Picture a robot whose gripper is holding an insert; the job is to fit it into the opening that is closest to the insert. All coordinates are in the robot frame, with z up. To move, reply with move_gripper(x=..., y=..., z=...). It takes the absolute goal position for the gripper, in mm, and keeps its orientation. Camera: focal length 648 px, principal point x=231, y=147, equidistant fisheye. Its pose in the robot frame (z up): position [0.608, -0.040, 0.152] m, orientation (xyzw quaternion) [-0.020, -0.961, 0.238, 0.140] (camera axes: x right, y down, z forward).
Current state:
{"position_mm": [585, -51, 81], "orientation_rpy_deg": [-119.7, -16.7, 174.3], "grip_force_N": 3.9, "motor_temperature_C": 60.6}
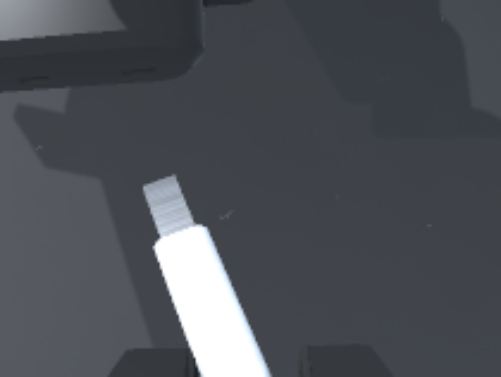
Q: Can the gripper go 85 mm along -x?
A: move_gripper(x=500, y=-51, z=81)
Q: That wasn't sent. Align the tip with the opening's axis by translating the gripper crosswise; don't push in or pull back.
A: move_gripper(x=587, y=-52, z=77)
